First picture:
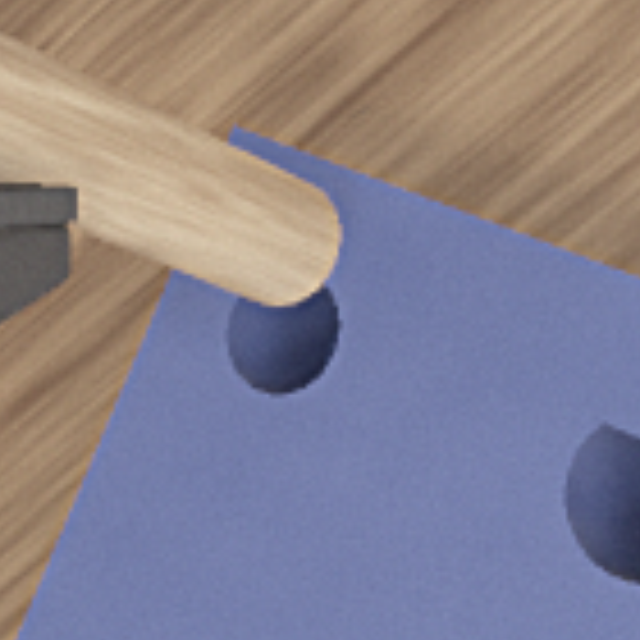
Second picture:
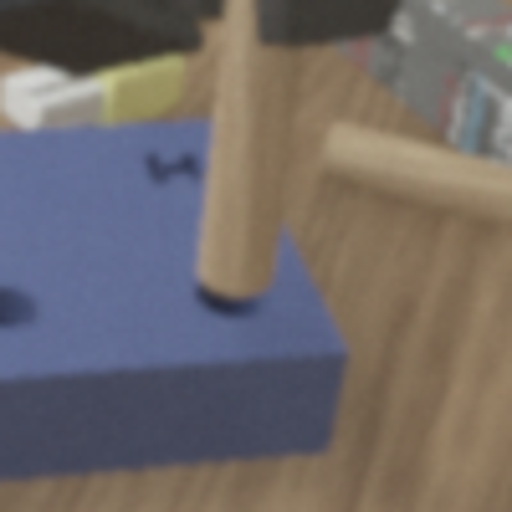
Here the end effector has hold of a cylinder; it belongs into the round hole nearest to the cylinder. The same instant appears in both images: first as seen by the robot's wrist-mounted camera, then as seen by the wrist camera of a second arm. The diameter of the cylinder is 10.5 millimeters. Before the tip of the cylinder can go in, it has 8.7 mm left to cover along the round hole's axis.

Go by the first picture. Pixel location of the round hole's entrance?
(282, 330)

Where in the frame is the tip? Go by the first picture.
(282, 242)

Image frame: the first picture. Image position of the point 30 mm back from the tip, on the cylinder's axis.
(66, 145)

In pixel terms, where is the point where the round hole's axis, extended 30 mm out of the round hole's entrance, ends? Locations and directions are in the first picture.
(75, 249)

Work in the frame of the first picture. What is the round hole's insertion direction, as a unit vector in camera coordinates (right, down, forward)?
[0.64, 0.29, 0.71]

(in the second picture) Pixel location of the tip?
(235, 273)

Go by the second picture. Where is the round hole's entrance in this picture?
(232, 295)

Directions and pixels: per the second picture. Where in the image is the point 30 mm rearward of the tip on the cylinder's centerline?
(260, 81)

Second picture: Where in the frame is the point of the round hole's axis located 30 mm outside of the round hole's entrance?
(256, 114)

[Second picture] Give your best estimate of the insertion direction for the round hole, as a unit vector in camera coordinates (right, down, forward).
[-0.04, 0.70, 0.72]

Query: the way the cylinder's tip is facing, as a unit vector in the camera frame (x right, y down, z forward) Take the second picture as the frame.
[-0.04, 0.70, 0.72]

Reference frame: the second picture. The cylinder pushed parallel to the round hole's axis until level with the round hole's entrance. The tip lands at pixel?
(229, 324)

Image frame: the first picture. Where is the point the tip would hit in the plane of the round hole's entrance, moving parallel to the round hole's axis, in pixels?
(336, 266)

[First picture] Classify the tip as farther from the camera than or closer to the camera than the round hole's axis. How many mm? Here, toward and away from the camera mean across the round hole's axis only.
Closer, 2.5 mm

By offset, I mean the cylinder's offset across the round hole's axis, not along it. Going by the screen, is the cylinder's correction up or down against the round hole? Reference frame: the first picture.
The correction is down on the screen.

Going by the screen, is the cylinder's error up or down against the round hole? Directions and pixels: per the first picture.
The error is up on the screen.

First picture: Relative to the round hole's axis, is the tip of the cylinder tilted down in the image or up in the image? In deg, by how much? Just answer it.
0°

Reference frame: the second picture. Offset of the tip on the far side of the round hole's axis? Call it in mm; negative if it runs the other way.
-7.2

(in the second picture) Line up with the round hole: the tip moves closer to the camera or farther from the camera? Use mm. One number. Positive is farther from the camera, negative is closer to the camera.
7.2
